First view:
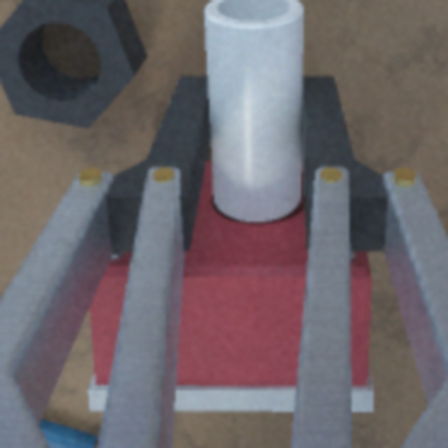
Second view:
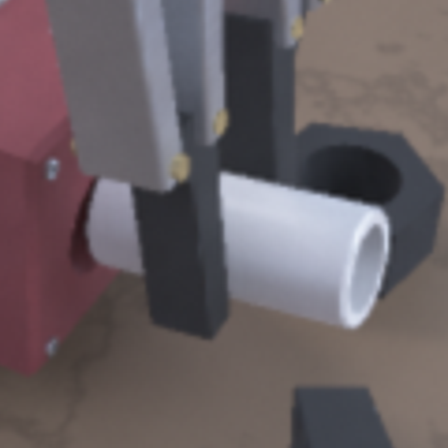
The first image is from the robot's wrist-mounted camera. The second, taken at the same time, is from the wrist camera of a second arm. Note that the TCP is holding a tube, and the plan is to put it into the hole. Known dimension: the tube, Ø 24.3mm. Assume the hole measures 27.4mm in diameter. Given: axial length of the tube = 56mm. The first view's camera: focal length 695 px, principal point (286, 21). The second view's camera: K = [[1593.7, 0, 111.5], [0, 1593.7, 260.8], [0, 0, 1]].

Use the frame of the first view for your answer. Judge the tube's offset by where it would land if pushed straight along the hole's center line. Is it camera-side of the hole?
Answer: Yes.
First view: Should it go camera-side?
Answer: No.
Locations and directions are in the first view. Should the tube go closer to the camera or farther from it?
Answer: Farther
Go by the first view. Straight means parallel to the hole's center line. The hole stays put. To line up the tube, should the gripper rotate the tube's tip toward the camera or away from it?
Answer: Rotate the tip 8° toward the camera.
